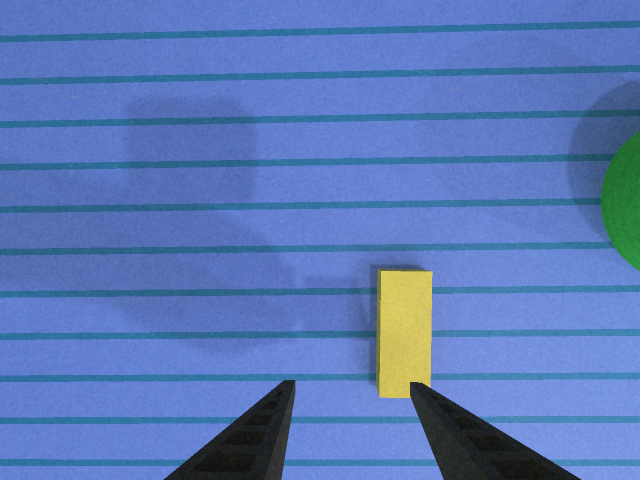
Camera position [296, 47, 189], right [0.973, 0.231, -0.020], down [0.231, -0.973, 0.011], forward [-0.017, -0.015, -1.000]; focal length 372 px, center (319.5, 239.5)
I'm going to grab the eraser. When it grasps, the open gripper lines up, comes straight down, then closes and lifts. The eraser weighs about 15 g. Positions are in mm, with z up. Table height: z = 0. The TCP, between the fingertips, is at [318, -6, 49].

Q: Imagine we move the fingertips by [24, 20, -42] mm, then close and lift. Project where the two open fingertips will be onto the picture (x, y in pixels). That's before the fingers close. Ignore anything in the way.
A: [359, 324] and [448, 325]

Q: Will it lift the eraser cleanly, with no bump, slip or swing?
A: Yes
